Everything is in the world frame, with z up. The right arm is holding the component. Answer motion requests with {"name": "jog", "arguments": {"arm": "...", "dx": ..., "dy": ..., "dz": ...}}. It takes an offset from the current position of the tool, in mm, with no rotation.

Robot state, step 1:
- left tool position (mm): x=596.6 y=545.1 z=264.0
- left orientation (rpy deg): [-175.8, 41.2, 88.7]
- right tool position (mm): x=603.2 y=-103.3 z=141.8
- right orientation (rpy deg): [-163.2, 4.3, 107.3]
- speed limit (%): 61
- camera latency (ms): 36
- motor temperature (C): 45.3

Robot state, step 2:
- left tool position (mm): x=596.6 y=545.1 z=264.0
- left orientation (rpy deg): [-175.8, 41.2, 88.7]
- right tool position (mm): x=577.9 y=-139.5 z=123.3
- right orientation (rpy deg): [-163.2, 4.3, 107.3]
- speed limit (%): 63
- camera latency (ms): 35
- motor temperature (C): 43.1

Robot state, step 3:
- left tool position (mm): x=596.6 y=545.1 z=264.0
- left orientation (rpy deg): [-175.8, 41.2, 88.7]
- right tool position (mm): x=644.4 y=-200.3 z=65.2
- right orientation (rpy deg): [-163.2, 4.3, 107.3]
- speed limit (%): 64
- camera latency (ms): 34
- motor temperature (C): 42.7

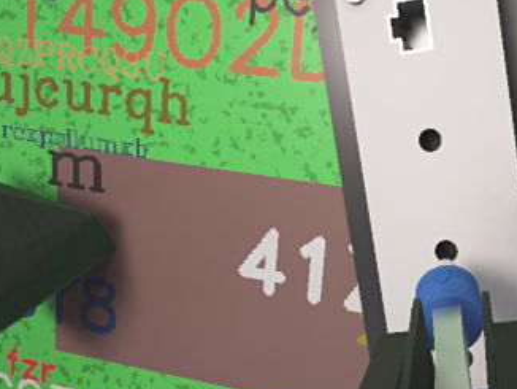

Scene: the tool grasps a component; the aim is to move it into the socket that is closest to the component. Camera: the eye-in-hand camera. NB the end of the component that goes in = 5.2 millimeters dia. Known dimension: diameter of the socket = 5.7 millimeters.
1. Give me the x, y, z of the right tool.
x=644.4 y=-200.3 z=65.2
